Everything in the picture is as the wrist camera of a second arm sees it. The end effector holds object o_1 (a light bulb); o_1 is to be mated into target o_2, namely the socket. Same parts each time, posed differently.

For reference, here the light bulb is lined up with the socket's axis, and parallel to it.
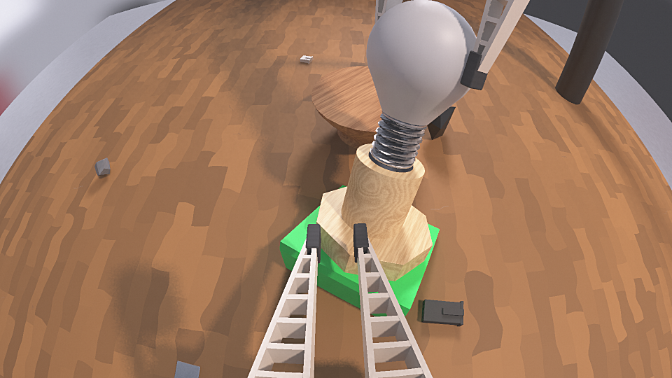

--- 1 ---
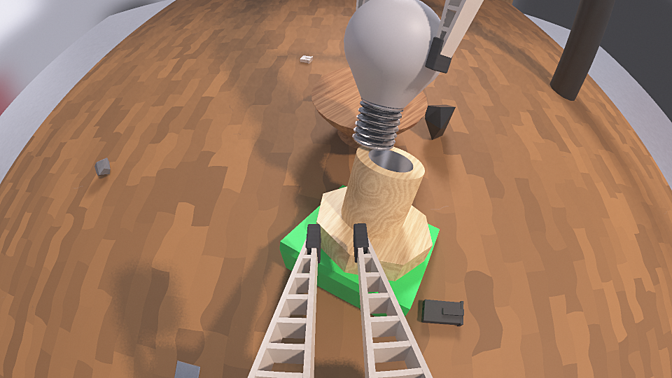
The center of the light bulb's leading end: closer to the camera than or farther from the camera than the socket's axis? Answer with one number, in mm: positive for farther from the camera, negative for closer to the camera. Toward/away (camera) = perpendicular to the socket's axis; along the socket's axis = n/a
12.9
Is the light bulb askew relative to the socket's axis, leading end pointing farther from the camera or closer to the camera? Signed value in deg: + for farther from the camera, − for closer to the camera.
-2

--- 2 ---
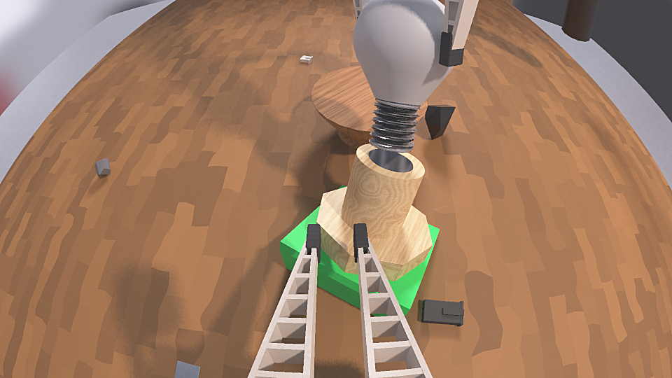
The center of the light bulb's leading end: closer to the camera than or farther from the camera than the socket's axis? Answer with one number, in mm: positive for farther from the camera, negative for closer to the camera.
3.2
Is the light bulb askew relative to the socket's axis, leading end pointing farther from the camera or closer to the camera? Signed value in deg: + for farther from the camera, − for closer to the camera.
-8

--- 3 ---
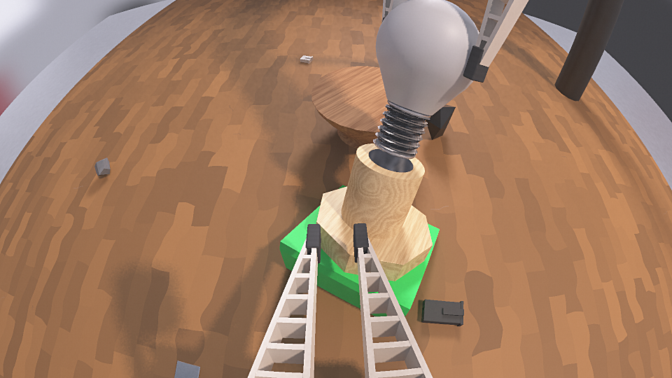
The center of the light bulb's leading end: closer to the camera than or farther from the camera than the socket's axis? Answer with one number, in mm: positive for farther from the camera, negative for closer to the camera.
2.8
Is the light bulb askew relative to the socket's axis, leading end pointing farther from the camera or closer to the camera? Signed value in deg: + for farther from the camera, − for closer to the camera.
-7

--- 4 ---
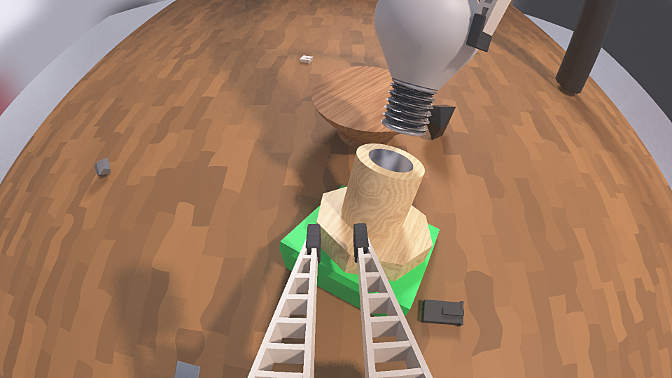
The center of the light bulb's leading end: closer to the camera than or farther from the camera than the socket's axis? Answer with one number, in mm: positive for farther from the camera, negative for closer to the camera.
3.6
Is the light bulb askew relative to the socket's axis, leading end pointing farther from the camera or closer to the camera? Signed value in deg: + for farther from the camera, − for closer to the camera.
-4
